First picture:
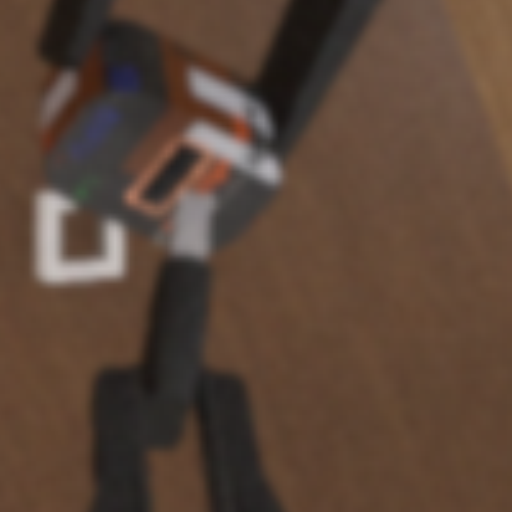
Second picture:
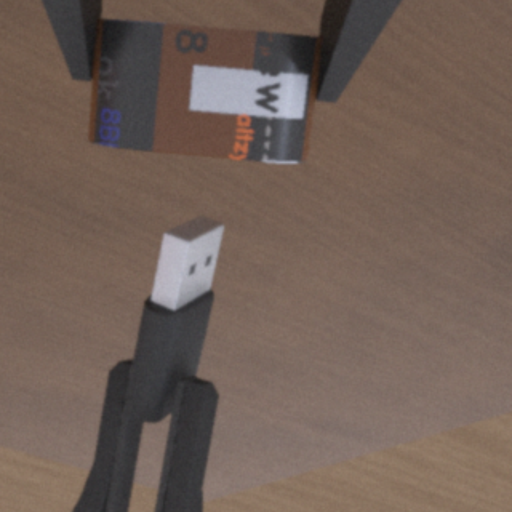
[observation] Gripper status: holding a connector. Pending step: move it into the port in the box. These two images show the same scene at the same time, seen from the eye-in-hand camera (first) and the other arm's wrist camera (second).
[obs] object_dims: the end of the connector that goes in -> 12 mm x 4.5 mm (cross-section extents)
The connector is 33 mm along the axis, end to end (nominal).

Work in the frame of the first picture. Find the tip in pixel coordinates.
[189, 221]
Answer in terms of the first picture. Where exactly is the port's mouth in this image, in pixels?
[170, 175]
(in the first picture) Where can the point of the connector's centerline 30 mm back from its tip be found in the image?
[164, 403]
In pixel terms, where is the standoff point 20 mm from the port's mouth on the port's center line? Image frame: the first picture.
[183, 273]
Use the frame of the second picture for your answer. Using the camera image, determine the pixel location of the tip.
[195, 227]
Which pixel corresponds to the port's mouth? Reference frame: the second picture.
[201, 149]
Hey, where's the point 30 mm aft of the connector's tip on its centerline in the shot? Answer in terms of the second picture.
[160, 390]
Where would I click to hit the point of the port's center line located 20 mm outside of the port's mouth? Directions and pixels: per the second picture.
[188, 273]
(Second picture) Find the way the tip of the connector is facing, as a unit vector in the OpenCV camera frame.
[0.16, -0.90, -0.40]
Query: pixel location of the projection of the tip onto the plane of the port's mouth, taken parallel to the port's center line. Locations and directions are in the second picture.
[202, 151]
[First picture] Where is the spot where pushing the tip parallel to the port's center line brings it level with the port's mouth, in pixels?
[181, 165]
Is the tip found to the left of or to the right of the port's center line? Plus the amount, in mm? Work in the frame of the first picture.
right, 1.7 mm
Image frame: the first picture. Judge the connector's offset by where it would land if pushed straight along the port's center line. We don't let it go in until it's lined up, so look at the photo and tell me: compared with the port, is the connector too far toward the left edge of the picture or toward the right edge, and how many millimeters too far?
Toward the right edge, 1.7 mm
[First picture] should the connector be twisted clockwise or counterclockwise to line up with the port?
clockwise
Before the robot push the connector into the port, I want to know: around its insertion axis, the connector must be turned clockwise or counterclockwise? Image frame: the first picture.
Clockwise
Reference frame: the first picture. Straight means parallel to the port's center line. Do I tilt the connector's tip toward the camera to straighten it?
No.
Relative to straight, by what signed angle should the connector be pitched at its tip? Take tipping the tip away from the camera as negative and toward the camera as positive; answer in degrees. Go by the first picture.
-4°
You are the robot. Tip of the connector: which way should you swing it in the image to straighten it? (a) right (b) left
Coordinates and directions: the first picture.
b
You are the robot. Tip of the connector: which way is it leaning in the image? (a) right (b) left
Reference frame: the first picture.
a
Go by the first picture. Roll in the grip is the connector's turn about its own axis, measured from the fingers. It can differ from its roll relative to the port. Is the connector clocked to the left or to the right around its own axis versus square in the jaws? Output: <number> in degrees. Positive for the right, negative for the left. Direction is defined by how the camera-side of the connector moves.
-1
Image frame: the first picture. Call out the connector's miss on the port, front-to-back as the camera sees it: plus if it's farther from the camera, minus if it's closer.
-1.6 mm
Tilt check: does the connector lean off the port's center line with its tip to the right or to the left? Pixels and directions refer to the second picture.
right
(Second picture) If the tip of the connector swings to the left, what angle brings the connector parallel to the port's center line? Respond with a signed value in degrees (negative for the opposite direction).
6
